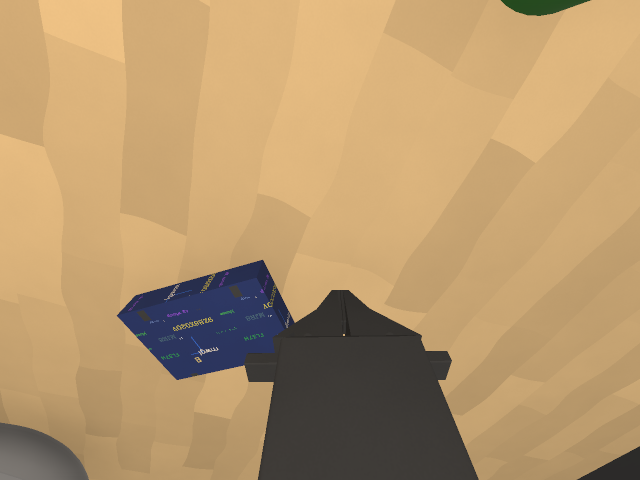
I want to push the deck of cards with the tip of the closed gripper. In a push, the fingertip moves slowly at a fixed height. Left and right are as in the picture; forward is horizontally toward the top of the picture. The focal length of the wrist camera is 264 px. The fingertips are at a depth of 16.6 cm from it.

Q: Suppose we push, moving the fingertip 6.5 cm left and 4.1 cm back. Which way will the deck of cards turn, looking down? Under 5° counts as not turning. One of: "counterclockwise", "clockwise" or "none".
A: clockwise

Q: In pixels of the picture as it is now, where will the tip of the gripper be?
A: (245, 341)

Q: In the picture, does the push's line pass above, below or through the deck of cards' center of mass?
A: Below it
